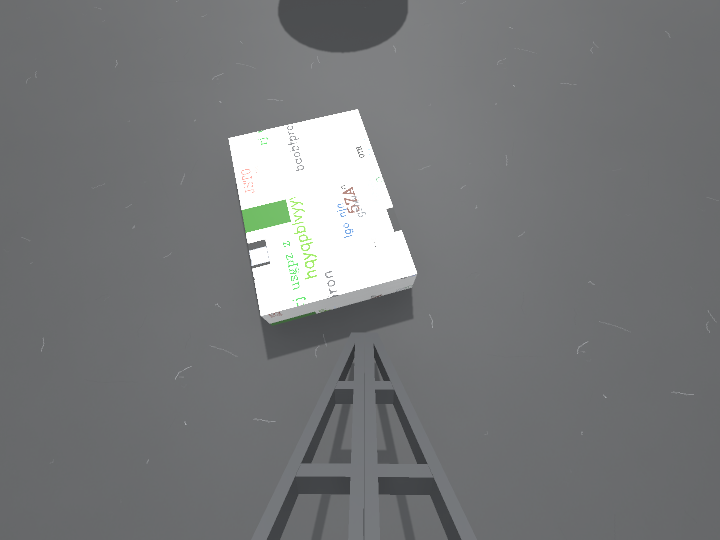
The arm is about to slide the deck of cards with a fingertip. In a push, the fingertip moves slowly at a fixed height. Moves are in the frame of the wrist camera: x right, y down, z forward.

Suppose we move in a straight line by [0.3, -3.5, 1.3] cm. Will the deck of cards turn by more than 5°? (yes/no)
yes
